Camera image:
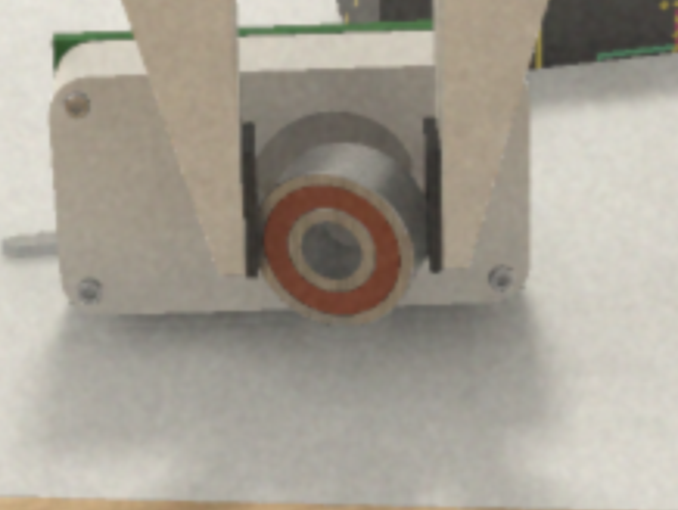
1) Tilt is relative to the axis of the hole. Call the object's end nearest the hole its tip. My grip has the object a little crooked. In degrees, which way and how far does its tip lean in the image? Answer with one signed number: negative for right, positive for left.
-19°
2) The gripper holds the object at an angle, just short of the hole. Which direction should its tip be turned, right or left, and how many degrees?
Left, 19 degrees
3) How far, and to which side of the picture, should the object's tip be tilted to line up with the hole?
19° to the left
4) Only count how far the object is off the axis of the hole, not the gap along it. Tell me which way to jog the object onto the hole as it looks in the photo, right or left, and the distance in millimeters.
Left, 3.2 millimeters
